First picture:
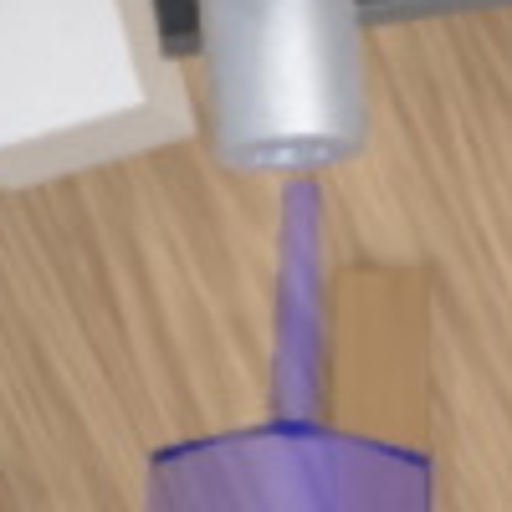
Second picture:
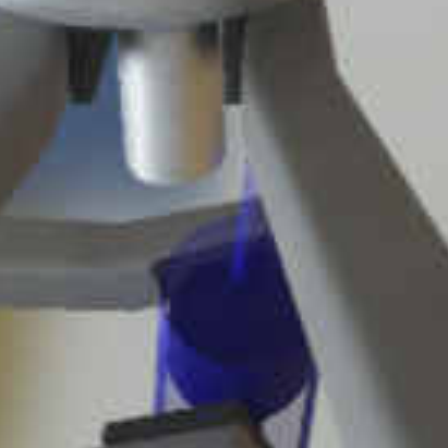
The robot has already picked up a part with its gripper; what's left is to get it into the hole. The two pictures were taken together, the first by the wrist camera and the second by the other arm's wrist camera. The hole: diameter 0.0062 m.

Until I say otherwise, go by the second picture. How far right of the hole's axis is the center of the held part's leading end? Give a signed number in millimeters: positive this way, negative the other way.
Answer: +10.2

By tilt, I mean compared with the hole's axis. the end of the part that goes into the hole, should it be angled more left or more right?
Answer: left

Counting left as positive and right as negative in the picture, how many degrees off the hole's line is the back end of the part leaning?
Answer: 5.3°

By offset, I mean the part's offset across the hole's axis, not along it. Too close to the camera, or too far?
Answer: Too close.

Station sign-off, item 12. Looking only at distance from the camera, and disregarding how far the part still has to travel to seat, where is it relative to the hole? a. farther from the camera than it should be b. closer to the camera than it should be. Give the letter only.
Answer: b

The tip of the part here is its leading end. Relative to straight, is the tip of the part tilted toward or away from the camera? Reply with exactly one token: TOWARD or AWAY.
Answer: TOWARD
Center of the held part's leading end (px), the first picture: [302, 185]
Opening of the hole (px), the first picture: [293, 156]
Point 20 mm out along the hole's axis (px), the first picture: [320, 409]
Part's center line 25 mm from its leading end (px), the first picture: [290, 483]
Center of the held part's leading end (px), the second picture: [259, 161]
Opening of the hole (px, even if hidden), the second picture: [176, 153]
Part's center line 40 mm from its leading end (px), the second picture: [237, 368]
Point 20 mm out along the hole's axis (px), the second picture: [184, 281]
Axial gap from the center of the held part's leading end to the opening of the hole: 0.4 mm
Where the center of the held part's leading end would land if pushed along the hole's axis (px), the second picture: [259, 158]
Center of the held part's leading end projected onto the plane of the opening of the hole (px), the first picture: [301, 180]
